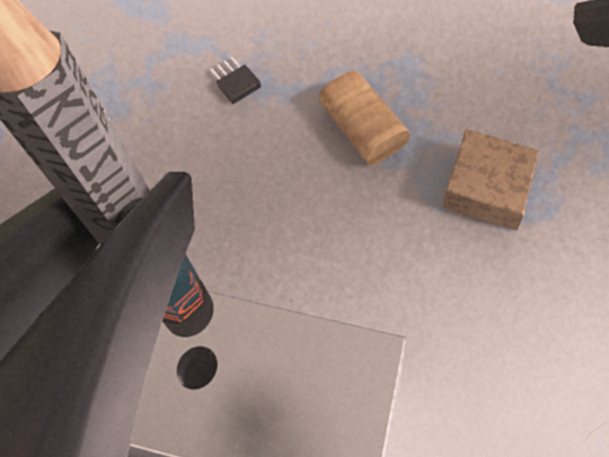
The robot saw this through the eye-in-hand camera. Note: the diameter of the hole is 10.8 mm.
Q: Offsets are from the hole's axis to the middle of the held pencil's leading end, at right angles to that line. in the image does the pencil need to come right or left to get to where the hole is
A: left
